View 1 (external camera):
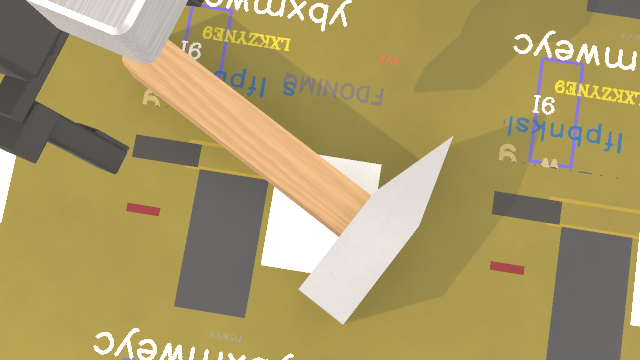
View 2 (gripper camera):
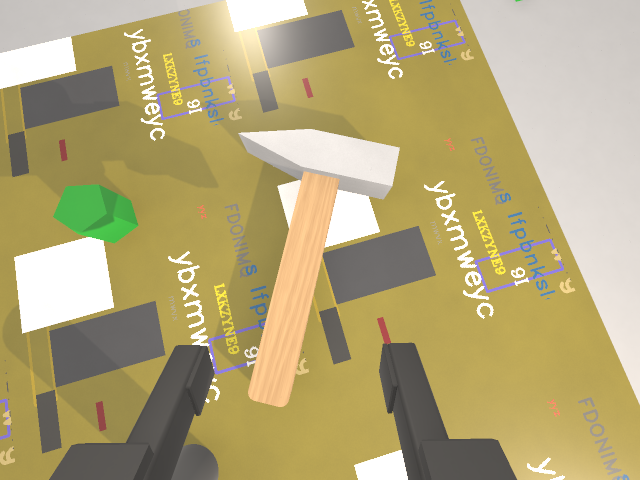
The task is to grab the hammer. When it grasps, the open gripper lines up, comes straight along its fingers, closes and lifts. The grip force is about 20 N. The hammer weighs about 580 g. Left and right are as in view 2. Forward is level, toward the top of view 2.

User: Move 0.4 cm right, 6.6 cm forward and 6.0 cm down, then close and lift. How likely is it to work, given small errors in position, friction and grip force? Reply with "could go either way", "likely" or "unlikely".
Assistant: unlikely
